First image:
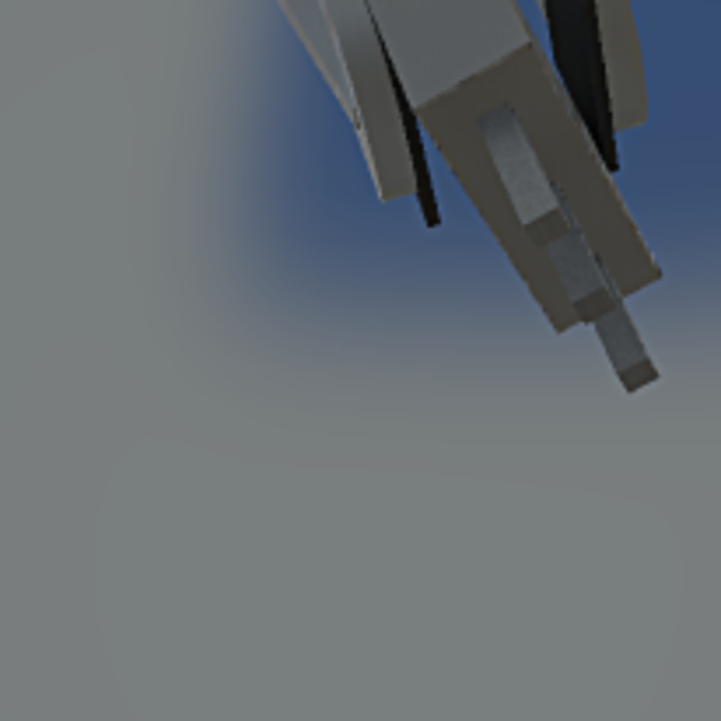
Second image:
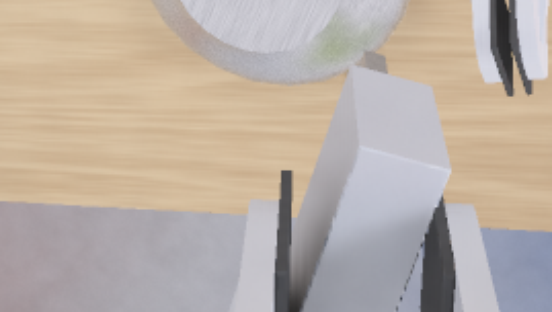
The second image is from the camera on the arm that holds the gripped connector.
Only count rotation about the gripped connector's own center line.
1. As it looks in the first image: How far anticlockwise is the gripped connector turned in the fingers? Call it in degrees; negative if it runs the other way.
16

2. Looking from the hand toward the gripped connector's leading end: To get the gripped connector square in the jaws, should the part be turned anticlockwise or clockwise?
Anticlockwise

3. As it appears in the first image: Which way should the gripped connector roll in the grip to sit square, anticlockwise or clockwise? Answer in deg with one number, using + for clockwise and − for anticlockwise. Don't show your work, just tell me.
16

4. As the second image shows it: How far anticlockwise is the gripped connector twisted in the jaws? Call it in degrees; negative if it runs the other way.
-16

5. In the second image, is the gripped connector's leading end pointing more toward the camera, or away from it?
Away
